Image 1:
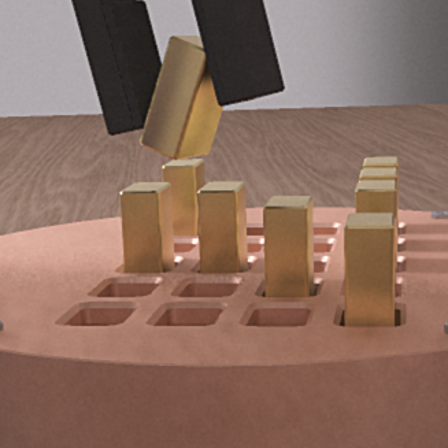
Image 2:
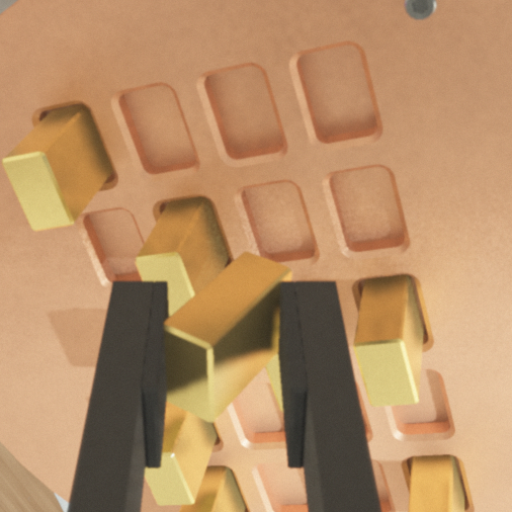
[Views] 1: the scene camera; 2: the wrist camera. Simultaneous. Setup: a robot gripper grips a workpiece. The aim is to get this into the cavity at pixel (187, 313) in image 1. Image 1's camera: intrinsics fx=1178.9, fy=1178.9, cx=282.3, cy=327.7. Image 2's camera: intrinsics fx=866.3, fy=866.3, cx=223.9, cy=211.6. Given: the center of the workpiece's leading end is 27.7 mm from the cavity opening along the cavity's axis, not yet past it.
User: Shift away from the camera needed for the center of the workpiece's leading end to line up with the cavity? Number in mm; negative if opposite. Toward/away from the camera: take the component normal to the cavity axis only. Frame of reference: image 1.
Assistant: -19.5
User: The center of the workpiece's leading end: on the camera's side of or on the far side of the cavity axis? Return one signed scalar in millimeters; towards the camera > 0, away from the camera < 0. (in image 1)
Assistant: -19.5
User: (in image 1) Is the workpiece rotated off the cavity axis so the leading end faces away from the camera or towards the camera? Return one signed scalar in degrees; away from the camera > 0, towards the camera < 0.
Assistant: 9
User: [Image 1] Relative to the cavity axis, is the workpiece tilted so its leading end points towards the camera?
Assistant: No
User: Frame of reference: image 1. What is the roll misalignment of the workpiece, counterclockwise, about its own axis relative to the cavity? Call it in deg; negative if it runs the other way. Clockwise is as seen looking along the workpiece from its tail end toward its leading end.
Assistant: -17
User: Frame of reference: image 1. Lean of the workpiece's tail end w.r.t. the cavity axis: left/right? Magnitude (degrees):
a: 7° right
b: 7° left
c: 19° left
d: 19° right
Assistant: d
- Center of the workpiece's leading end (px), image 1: (174, 149)
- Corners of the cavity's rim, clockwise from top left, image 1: (167, 302), (223, 303), (209, 324), (149, 324)
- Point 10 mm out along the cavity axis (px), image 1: (185, 259)
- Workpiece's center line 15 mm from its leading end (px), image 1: (196, 75)
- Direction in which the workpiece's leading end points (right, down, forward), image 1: [-0.31, 0.88, 0.35]
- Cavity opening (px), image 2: (242, 116)
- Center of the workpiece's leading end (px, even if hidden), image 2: (268, 295)
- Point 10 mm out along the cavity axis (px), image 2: (229, 141)
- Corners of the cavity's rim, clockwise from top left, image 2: (199, 78), (258, 66), (284, 153), (227, 163)
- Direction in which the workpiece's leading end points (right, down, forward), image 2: [0.56, -0.45, 0.70]
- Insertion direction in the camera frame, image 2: [0.23, -0.49, 0.84]
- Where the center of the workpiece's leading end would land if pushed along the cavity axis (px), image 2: (297, 206)
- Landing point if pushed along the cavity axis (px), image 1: (180, 290)
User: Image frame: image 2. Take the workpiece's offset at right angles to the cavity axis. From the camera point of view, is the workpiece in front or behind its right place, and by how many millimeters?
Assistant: Behind, 12.3 mm
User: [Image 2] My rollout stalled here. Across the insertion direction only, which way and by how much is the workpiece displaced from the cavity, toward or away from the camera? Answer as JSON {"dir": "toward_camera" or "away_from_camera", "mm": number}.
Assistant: {"dir": "away_from_camera", "mm": 12.3}
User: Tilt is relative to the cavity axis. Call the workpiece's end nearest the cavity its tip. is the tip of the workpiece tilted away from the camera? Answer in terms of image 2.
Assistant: no
